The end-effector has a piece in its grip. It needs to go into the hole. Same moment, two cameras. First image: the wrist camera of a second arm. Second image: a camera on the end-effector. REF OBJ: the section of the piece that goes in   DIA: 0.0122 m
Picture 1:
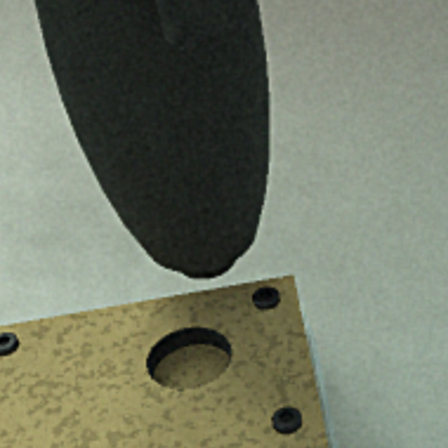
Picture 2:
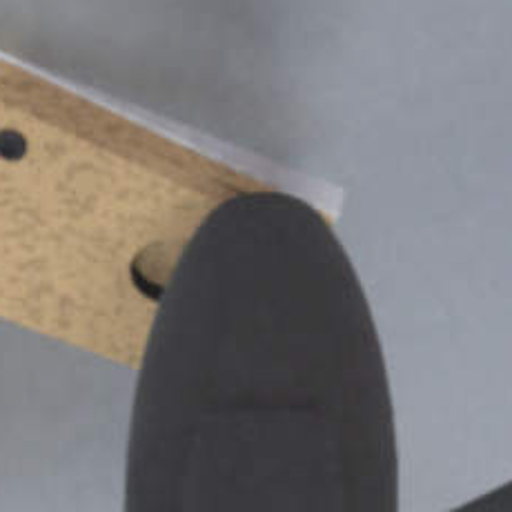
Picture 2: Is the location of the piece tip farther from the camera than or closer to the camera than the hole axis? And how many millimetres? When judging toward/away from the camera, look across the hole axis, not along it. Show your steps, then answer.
Picture 2: leading end at [264, 221], hole at [174, 274]
Picture 1: leading end at [206, 259], hole at [189, 357]
Let g be the gap along the axis, d the offset away from picture 2's camera, and s the offset to the right in picture 2
s ≈ 13.0 mm
In picture 2 it looks -8.8 mm out along the axis: 0.67 g + 0.74 d - 0.05 s = -8.8
In picture 1 it looks 15.8 mm out along the axis: 0.71 g - 0.66 d + 0.23 s = 15.8
Solving: g = 4.2 mm, d = -14.9 mm
Final answer: 14.9 mm closer
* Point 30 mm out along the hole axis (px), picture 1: [150, 215]
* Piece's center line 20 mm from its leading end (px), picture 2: [262, 319]
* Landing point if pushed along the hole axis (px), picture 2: [264, 203]
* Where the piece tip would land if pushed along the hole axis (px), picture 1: [210, 276]
